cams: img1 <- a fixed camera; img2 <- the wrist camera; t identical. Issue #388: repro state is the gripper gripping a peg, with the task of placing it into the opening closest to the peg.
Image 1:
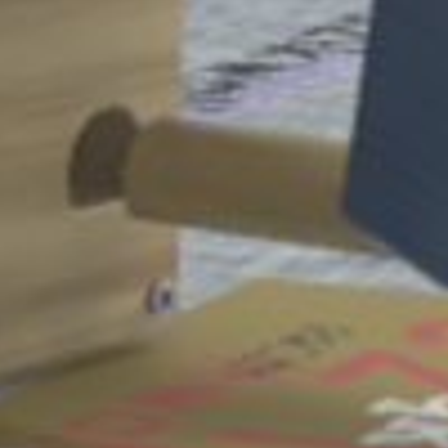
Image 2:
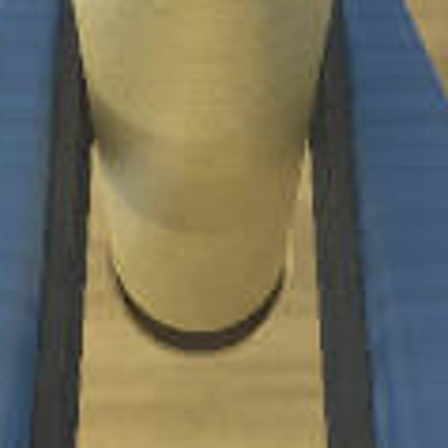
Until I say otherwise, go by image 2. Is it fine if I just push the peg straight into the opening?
Yes. It's lined up and straight, so push it straight in.

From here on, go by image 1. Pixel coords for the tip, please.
[158, 176]

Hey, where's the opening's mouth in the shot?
[109, 169]

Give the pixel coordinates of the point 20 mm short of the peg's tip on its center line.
[298, 197]

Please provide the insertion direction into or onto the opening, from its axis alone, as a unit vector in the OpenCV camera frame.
[-0.70, -0.24, 0.67]

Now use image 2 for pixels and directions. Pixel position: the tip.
[199, 233]

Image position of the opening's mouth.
[200, 252]

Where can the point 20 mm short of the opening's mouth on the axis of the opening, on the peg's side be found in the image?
[201, 194]

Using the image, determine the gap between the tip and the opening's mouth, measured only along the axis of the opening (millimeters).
7.1 mm

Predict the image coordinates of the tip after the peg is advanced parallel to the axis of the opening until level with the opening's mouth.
[199, 252]

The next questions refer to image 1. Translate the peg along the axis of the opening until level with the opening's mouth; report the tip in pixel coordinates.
[110, 169]

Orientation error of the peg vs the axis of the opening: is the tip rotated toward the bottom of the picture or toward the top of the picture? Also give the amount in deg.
0°
